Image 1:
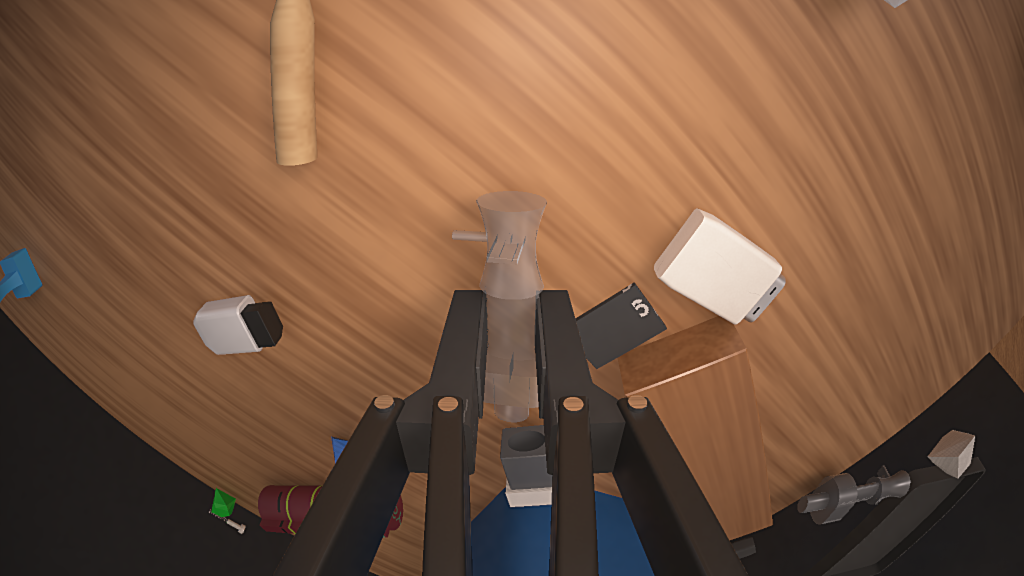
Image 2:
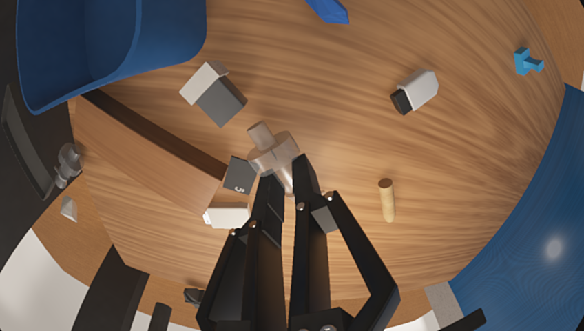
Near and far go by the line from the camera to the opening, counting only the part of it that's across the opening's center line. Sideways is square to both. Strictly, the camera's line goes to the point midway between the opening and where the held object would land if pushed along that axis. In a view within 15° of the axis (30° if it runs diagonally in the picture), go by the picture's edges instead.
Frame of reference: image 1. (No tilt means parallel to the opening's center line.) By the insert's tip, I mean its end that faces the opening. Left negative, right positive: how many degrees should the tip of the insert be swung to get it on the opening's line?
10°
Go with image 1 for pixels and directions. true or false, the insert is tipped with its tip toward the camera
false
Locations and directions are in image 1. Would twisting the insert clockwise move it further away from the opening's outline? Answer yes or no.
Yes
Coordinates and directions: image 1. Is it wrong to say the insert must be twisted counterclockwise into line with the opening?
No
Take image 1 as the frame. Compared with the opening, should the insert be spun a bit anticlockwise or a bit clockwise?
anticlockwise
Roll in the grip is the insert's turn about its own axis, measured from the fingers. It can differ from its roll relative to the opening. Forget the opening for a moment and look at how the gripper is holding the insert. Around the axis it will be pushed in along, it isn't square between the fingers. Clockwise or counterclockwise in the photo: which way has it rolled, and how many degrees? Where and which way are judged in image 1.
clockwise, 10 degrees
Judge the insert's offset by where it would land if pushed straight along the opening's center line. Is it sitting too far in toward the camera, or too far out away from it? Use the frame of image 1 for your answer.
Too far out away from it
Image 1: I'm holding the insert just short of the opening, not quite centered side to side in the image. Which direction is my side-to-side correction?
Rightward.
